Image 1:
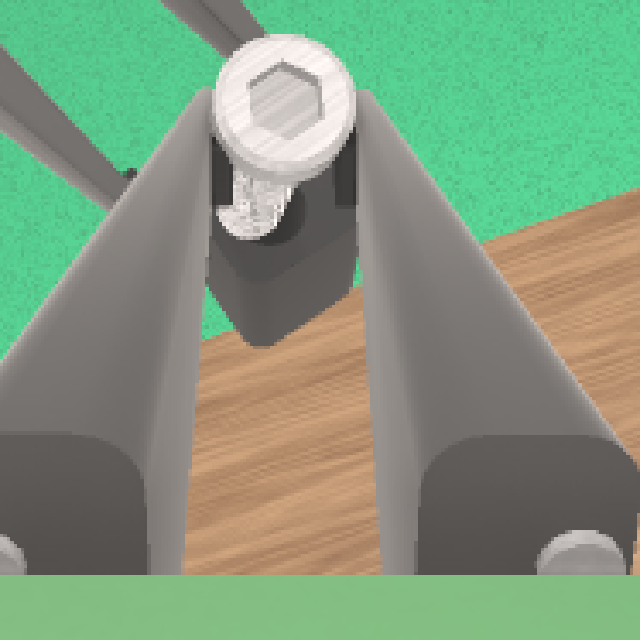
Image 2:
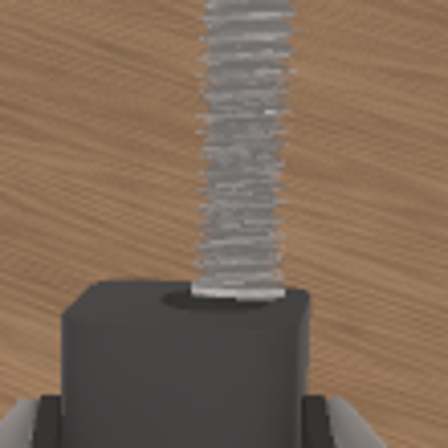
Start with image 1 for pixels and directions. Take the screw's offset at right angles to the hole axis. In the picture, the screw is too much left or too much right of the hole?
Too much left

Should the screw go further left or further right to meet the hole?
right

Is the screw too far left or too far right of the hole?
left

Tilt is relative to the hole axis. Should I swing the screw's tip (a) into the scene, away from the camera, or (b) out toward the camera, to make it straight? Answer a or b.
b

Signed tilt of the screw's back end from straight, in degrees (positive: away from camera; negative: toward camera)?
-6.6°

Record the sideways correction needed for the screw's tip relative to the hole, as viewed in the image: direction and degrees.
Right, 4.3°
